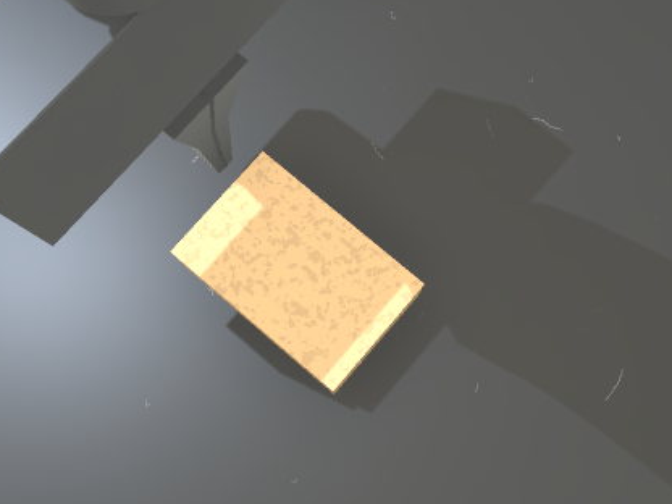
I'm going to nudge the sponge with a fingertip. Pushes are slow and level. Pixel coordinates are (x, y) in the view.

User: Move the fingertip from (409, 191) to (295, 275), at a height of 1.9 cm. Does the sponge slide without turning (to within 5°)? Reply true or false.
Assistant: true
